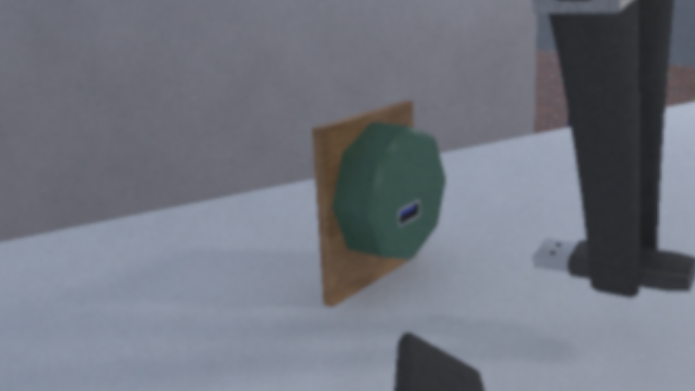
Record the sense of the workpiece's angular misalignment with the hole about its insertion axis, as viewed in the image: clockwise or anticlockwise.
anticlockwise

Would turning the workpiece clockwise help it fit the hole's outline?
Yes.

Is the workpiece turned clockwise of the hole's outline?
No.

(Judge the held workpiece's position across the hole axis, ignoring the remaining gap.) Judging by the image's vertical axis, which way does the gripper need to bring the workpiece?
Up

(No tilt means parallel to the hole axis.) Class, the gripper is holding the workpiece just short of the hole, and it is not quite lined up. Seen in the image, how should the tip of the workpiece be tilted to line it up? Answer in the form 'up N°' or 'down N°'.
up 2.4°

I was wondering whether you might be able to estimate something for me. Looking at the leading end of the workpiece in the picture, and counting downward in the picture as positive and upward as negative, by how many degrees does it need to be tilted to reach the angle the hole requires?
-2.4°
